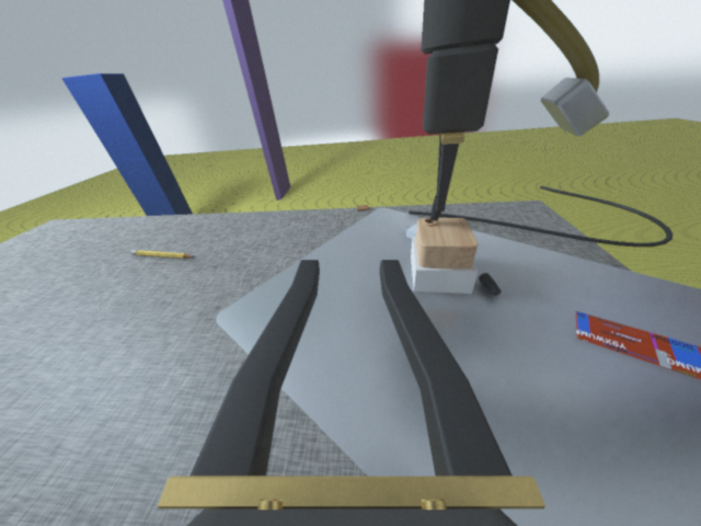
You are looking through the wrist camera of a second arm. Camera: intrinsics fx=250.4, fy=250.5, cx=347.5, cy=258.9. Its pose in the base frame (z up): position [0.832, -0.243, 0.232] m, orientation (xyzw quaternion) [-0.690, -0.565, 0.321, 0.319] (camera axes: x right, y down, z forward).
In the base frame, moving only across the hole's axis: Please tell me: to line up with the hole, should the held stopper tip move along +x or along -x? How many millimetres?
Hard to tell from this view: somewhere between 7.0 mm -x and 3.0 mm +x. A closer look or another angle would help.

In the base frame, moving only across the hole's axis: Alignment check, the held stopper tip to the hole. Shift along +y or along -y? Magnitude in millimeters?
-y, 4.2 mm

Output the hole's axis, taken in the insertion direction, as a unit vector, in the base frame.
[0.00, 0.00, -1.00]

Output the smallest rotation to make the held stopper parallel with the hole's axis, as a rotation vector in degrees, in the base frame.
[8, -3, 0]

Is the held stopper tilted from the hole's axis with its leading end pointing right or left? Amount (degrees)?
Unclear from this view: somewhere between 24° left and 4° right. A closer look or another angle would help.

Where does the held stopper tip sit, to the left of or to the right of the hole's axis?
right

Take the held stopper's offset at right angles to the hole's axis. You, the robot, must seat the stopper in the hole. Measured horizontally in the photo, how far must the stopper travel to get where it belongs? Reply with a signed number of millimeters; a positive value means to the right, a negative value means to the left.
-4.0 mm
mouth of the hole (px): [430, 220]
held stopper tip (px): [434, 218]
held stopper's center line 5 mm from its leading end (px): [435, 215]
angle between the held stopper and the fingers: 10°
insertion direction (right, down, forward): [0.08, 0.80, 0.59]
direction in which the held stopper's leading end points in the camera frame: [-0.07, 0.78, 0.62]
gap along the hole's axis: 2.6 mm
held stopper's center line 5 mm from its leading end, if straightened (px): [434, 215]
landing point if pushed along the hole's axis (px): [433, 220]
